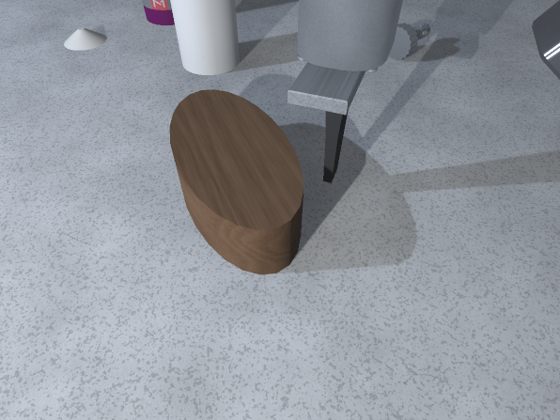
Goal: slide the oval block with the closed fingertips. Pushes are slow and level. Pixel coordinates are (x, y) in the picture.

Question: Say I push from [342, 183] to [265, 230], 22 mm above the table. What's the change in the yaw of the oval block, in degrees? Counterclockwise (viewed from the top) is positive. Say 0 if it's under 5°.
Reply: -17
